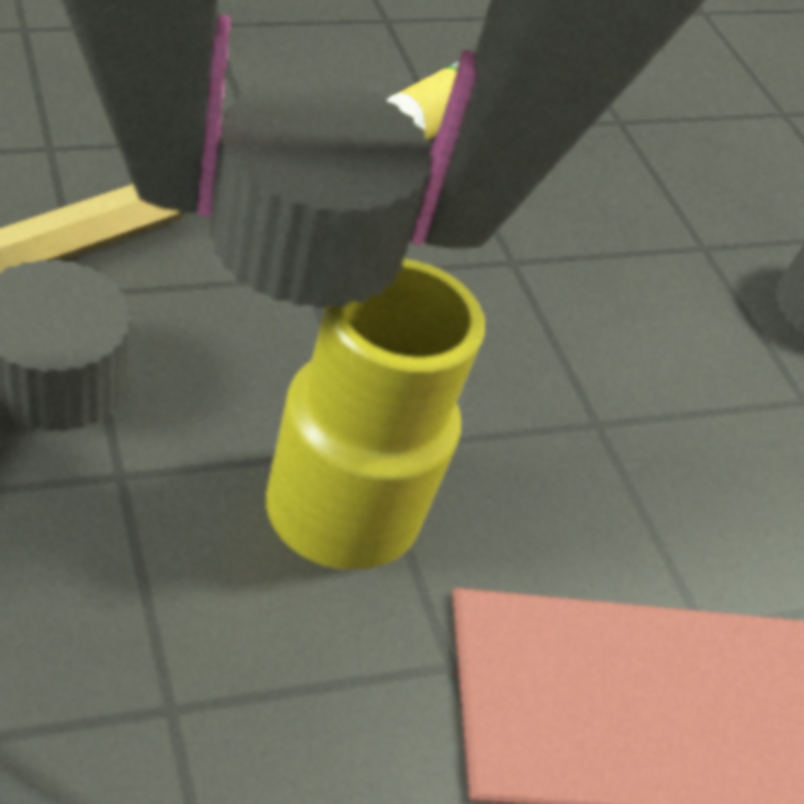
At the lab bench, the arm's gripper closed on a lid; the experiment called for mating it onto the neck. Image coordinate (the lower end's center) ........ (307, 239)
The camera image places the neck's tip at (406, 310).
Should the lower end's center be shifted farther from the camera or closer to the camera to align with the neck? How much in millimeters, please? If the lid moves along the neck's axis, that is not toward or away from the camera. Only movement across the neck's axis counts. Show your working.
Lower end at (307, 239), neck at (406, 310)
Gap along the axis ≈ 3.3 mm
Pushed straight on, it lands at (303, 261)
Its miss has a component of 23.6 px farther from the camera
Scale that way ≈ 5.35 px/mm
Offset = 23.6 / 5.35 = 4.4 mm
Answer: Closer, 4.4 mm
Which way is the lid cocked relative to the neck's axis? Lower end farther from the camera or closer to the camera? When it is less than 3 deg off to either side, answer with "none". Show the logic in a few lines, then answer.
If it were straight, the lid would be seen about 53° from end-on
It's seen about 53° from end-on
Its tail end leans 53 - 53 = 0°
Answer: none
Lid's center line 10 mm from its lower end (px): (322, 165)
